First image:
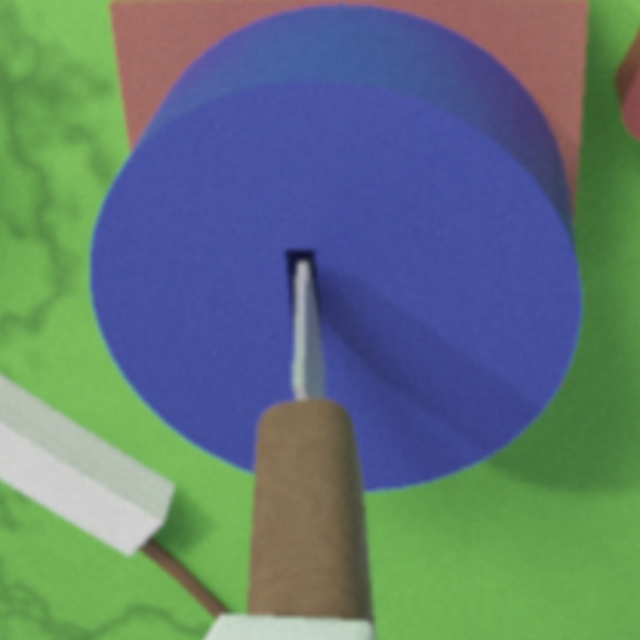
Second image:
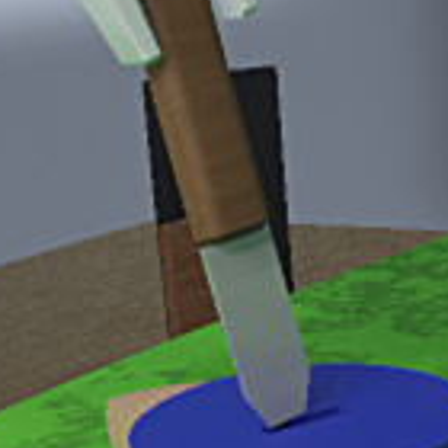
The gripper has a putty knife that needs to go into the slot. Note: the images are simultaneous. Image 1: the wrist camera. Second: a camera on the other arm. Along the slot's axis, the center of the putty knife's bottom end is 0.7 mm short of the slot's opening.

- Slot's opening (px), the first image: [305, 306]
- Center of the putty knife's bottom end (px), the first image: [311, 291]
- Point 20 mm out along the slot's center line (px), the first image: [284, 393]
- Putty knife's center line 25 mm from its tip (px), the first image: [311, 380]
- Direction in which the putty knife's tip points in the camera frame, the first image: [-0.15, -0.43, 0.89]
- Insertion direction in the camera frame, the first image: [-0.01, -0.55, 0.83]
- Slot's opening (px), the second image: [304, 419]
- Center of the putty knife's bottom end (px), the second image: [288, 418]
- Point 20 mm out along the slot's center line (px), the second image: [296, 328]
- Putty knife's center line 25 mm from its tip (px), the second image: [254, 306]
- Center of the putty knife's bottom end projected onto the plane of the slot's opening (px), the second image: [288, 422]
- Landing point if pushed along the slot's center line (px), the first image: [312, 288]

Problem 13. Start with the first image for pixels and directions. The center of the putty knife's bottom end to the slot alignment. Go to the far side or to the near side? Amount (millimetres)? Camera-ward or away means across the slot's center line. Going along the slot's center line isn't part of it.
Far side, 3 mm

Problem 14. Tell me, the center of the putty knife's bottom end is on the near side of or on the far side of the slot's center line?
Near side

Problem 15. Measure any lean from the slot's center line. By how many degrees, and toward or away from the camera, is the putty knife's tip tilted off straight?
10 degrees, away from the camera.

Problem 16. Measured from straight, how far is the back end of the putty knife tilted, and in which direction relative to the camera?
10°, toward the camera

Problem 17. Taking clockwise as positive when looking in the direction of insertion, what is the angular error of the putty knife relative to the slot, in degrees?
-5°

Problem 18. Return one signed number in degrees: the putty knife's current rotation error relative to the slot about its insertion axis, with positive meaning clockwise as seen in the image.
-5

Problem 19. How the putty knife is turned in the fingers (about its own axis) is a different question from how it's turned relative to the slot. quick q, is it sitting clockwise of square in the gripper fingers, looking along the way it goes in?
no

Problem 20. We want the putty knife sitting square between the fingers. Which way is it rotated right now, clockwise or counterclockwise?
Right now it's rotated counterclockwise, by 7°.

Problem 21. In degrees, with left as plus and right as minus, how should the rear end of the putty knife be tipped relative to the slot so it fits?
+6°

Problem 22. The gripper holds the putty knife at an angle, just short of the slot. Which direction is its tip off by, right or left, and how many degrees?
Left, 6 degrees
